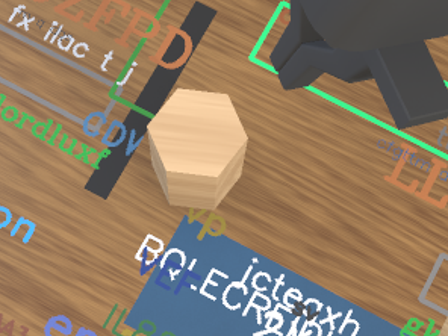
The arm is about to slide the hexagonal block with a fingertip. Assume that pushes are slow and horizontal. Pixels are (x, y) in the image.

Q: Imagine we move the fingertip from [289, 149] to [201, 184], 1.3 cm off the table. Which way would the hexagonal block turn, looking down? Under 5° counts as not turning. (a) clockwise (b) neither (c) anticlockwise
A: a

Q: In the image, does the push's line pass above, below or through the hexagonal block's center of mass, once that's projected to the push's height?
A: Below it
